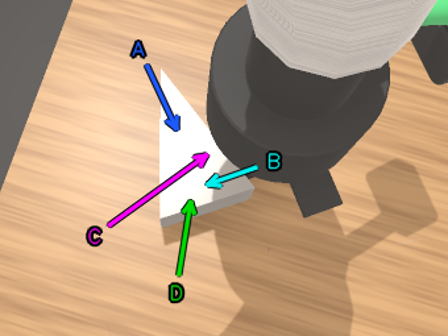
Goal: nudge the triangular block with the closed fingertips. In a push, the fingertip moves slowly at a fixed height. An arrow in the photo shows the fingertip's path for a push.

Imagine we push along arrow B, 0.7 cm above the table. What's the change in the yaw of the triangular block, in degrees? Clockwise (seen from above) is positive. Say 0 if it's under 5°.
28

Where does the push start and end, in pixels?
From (256, 167) to (208, 184)
